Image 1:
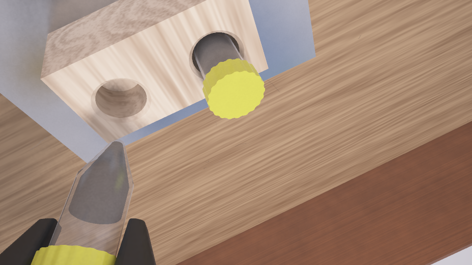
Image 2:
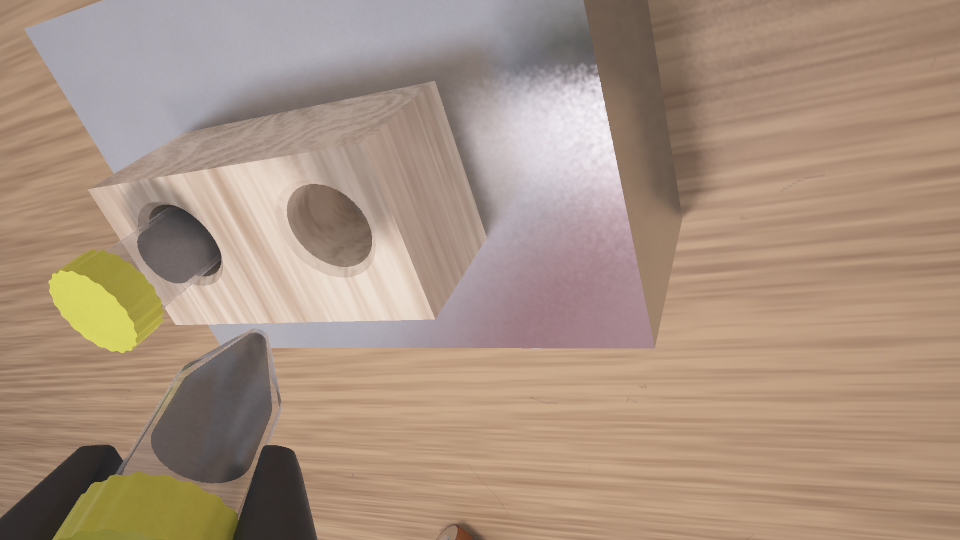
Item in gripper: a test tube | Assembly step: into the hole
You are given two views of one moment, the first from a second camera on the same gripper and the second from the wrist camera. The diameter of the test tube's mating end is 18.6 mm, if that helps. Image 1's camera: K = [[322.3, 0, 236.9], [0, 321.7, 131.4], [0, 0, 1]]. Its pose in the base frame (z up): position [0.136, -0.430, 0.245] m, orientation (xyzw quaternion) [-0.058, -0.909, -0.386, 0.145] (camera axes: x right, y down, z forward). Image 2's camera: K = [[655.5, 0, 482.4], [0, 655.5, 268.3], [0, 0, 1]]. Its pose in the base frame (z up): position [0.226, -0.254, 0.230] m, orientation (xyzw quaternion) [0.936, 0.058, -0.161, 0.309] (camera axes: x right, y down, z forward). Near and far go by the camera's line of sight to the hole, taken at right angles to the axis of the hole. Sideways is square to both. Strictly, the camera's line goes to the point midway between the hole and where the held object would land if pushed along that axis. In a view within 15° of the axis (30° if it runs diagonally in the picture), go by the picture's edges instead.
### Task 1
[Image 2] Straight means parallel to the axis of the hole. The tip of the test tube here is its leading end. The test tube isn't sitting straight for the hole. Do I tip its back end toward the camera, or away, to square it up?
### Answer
Away

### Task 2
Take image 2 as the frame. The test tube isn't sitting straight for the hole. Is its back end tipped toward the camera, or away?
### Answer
Toward

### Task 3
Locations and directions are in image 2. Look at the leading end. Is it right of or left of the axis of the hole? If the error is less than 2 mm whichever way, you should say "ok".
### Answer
Right

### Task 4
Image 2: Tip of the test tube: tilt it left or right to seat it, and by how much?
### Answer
Right by 11°

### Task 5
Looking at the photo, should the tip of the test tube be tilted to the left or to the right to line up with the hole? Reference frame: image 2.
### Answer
To the right.

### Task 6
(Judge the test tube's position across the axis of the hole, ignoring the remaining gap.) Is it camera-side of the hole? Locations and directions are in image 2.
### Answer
No.

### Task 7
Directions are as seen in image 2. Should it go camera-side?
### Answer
Yes.
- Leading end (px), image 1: (118, 142)
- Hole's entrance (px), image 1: (122, 101)
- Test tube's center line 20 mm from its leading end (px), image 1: (102, 190)
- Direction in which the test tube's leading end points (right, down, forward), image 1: [0.01, -0.77, 0.64]
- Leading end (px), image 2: (257, 337)
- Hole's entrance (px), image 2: (324, 231)
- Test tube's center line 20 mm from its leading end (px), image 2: (220, 412)
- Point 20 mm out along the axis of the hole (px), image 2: (273, 282)
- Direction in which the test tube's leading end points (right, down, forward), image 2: [0.02, -0.54, 0.84]
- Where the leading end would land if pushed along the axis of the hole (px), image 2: (336, 253)
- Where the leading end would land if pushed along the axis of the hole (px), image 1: (113, 93)
